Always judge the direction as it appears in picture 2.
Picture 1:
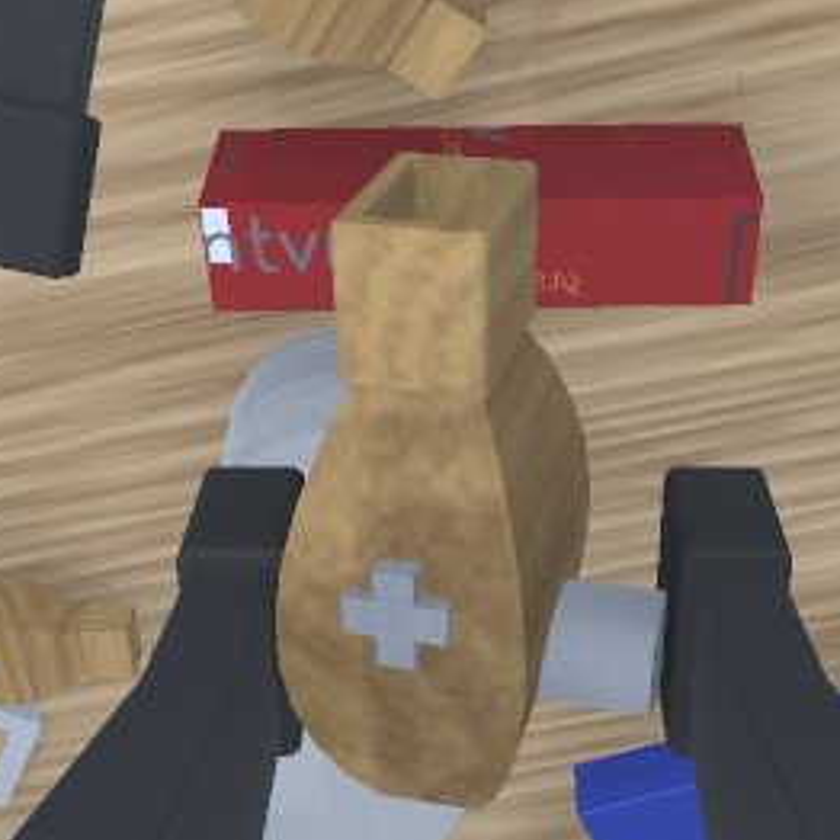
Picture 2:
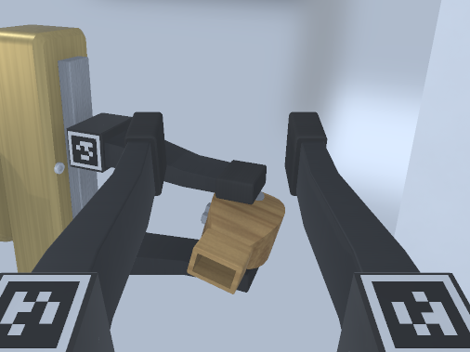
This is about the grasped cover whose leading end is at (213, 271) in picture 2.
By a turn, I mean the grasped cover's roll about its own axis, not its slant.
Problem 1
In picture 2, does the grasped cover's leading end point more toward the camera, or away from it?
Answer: toward

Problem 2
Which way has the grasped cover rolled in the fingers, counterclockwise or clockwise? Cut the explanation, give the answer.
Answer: clockwise
